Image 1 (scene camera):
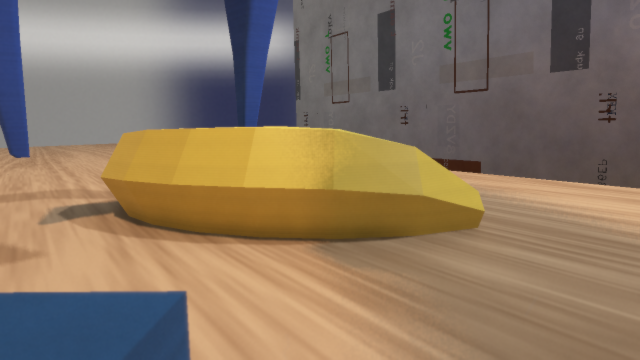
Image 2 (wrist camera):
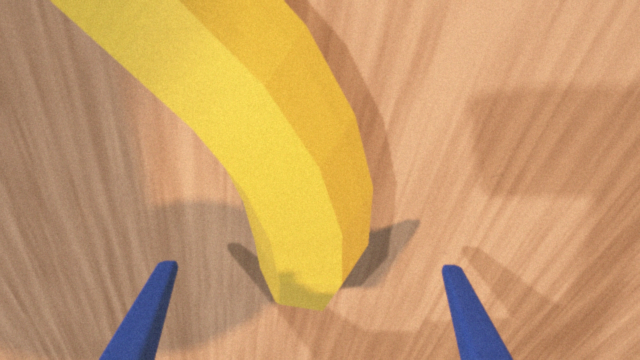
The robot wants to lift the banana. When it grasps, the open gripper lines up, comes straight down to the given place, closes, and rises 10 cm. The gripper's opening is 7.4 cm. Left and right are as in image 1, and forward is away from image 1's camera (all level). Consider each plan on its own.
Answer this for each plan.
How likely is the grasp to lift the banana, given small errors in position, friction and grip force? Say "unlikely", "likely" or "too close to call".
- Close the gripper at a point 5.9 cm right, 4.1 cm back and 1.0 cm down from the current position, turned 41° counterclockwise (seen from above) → likely
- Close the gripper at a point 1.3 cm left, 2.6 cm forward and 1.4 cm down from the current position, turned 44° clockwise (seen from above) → unlikely
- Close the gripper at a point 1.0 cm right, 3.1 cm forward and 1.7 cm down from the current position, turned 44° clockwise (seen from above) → unlikely
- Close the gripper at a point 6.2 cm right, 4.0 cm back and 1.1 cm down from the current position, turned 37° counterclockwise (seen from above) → likely
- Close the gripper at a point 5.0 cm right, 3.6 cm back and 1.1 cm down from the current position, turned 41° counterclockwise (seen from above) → likely
